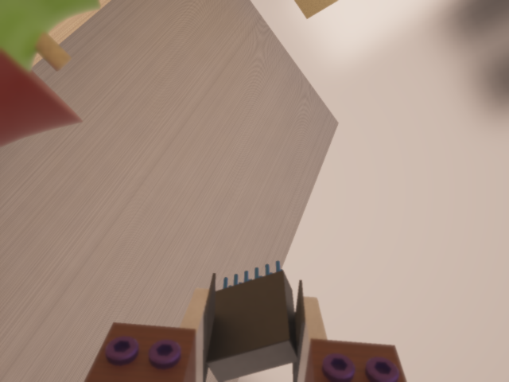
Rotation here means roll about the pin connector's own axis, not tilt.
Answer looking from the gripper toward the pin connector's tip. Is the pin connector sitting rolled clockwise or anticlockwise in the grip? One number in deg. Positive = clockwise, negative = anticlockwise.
-24.8

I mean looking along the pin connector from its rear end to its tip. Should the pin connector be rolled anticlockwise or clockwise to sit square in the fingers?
clockwise

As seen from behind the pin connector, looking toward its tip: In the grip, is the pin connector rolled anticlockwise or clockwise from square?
anticlockwise

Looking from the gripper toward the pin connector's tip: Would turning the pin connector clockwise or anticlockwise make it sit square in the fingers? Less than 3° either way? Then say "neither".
clockwise
